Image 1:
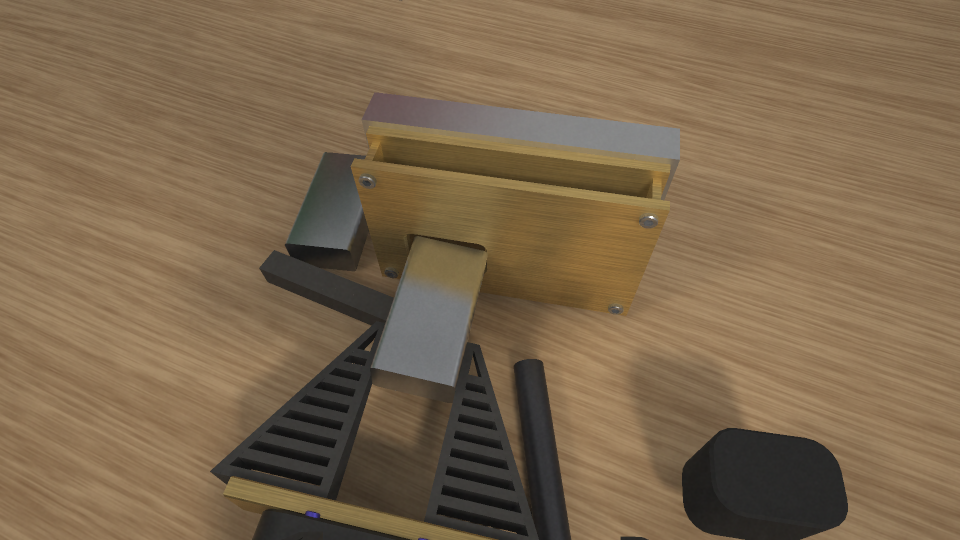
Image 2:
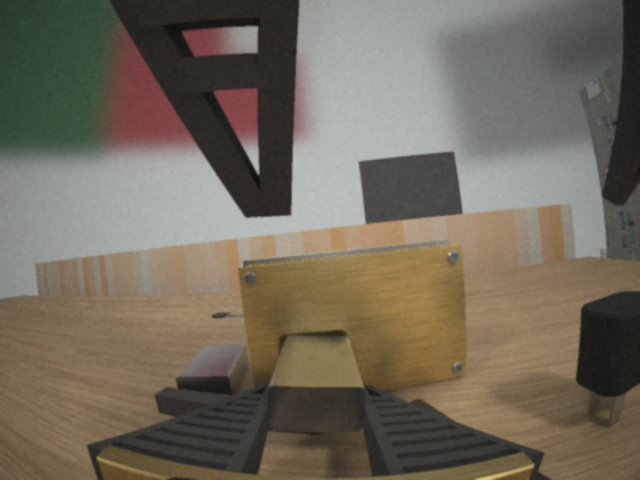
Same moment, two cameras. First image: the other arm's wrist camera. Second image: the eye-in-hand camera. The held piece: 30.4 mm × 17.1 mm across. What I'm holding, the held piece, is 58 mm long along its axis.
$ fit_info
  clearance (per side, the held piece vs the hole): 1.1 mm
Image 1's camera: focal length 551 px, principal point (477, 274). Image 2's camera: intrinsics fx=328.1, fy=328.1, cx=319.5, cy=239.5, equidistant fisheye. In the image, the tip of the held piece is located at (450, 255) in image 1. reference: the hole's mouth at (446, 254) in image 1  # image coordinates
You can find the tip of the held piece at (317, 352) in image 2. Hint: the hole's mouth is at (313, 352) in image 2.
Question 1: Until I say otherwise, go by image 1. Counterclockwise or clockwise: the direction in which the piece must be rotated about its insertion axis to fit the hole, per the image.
counterclockwise
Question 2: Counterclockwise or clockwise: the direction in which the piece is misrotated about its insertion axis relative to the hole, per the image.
clockwise
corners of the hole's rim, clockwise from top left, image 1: (405, 234), (484, 246), (484, 273), (410, 262)
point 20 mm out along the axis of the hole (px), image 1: (434, 295)
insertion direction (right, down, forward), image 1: [0.20, -0.81, 0.55]
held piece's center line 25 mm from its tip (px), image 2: (316, 372)
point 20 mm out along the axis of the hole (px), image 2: (312, 367)
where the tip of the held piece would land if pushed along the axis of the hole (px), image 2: (317, 352)
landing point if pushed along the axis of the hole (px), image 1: (450, 255)
